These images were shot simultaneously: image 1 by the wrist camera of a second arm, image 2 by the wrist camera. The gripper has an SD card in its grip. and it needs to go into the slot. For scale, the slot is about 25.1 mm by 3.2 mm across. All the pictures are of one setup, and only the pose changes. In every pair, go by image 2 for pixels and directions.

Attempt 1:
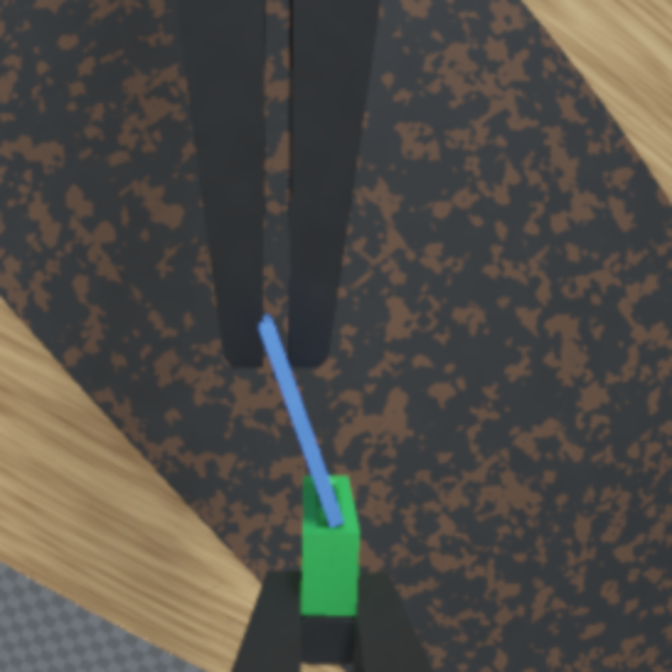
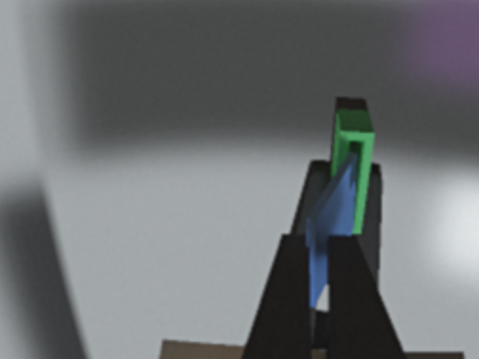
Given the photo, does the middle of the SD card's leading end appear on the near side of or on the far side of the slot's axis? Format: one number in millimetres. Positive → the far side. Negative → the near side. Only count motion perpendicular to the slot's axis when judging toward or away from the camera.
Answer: 2
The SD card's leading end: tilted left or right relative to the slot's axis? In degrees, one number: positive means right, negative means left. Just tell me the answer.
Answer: 19
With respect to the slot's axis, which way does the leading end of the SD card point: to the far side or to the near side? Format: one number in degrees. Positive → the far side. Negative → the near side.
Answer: 4
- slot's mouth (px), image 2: (351, 185)
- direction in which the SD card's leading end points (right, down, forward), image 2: [0.36, -0.46, 0.81]

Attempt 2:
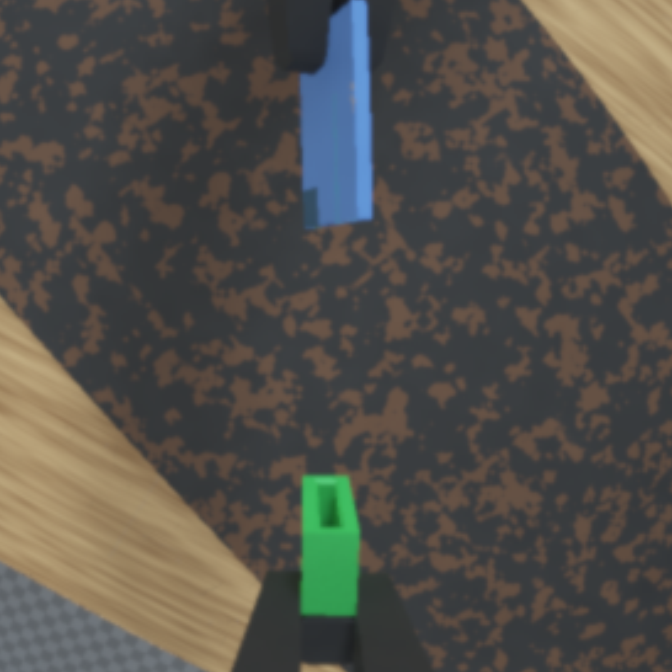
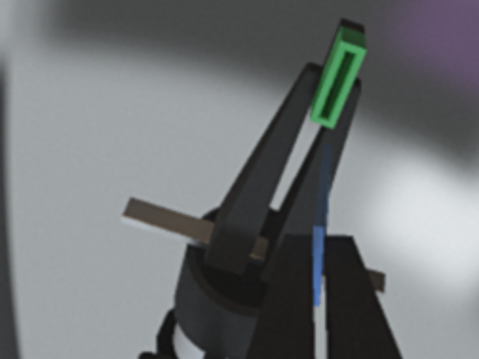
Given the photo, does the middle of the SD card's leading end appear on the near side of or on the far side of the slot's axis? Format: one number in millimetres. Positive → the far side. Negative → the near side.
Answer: 6
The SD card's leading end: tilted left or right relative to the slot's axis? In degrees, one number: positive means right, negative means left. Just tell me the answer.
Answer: 1
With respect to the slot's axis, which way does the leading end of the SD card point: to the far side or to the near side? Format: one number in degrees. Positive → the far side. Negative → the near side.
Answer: 1
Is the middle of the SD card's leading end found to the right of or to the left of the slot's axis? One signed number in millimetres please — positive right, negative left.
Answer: -2
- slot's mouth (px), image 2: (337, 86)
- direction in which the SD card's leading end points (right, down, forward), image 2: [0.11, -0.56, 0.82]

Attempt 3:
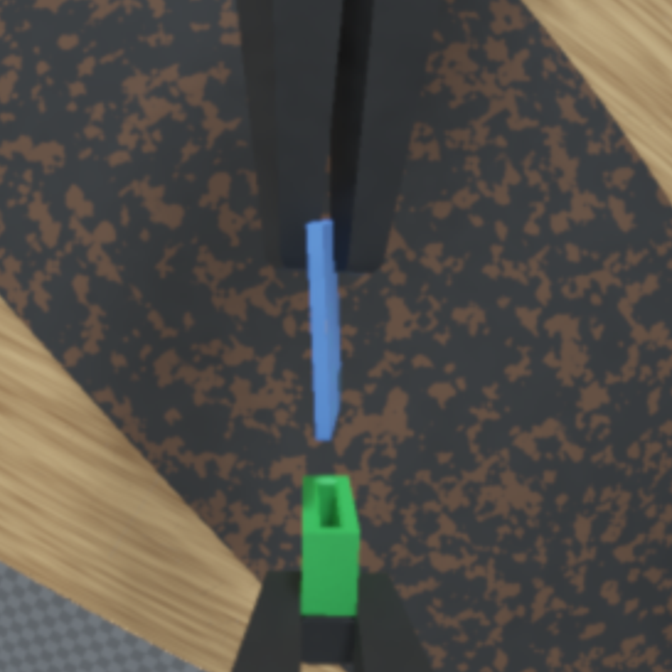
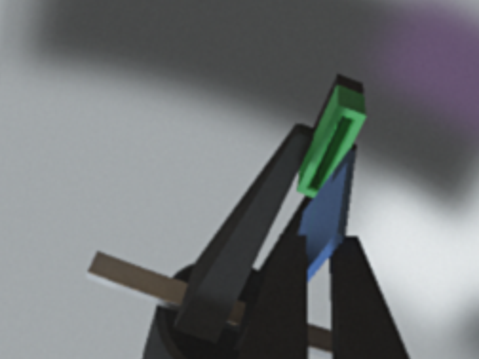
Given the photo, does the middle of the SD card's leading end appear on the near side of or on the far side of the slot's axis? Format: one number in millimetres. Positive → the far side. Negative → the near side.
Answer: 0
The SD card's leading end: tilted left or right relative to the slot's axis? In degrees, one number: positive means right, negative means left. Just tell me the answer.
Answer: 5
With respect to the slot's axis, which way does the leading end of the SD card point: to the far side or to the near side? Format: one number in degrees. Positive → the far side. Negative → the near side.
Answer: -3
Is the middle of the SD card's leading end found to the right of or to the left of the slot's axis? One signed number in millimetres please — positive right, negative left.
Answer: 0
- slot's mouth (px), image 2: (329, 155)
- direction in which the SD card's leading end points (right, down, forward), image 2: [0.16, -0.57, 0.81]
